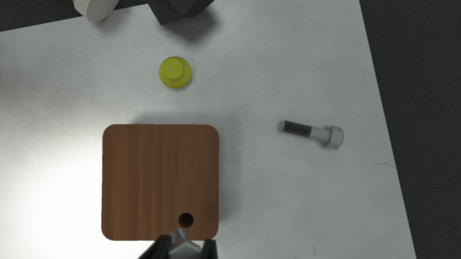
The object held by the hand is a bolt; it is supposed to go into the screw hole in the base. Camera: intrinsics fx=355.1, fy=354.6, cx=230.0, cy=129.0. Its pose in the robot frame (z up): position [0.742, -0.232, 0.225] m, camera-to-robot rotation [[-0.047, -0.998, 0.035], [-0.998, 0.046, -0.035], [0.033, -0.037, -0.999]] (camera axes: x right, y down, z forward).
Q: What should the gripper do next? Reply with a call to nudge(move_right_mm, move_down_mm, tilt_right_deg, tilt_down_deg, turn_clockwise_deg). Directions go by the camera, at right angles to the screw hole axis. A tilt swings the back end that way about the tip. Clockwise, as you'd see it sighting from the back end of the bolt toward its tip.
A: nudge(1.2, -1.5, -11, 0, 0)
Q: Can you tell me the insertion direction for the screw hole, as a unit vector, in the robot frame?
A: [0.00, 0.00, -1.00]
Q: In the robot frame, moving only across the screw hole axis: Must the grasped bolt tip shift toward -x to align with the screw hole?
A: No
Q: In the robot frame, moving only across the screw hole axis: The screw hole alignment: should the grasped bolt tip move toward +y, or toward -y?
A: -y
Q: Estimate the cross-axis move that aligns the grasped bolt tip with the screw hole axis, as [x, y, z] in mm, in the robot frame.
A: [1.4, -1.3, 0.0]
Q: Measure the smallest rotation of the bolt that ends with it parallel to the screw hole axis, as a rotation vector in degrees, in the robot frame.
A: [-11, 1, 0]
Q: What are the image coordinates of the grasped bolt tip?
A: (177, 236)
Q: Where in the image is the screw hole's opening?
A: (185, 220)
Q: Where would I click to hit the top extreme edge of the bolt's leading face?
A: (178, 228)
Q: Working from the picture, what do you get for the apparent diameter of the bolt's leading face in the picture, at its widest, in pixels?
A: 17
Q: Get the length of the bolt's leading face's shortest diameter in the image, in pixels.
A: 16
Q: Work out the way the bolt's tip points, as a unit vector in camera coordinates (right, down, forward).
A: [-0.22, 0.03, 0.97]
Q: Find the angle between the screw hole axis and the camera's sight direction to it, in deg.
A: 13
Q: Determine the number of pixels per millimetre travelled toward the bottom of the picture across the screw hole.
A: 1.8
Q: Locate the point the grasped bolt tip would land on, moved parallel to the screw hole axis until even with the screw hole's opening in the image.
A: (183, 223)
